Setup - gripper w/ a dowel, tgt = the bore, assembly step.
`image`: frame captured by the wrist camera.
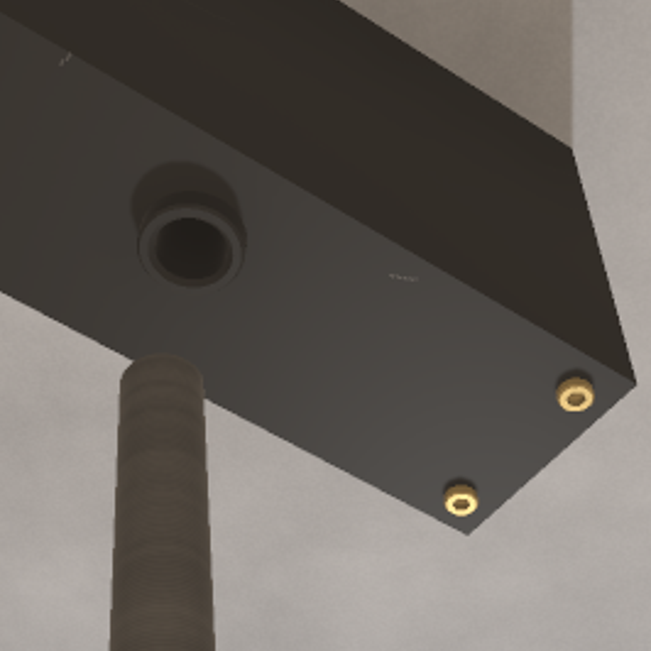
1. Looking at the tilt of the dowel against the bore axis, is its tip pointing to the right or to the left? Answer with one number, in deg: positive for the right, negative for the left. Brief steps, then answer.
Tip at (161, 386)
30 mm back along its center line: (162, 619)
If it were straight, that would be at (112, 616)
The difference has a component of 49.2 px to the right
At about 11.99 px/mm, that's 49.2 / 11.99 = 4.1 mm
Its back end leans asin(4.1 / 30) = 8° that way, so its tip points to the left
Answer: -8
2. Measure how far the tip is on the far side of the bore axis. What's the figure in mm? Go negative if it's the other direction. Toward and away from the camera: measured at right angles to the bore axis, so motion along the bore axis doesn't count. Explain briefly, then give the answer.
Tip at (161, 386), bore at (190, 252)
Gap along the axis ≈ 25.0 mm
Pushed straight in, it lands at (190, 252)
Its miss has a component of 0.0 px further from the camera
Scale that way ≈ 6.91 px/mm
Offset = 0.0 / 6.91 = 0.0 mm
Answer: 0.0
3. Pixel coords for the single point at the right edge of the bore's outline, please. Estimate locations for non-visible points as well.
(226, 260)
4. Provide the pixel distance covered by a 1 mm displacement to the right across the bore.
8.4
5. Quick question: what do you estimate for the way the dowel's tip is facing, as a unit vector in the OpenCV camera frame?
[-0.04, -0.60, 0.80]
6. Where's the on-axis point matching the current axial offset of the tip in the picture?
(161, 386)
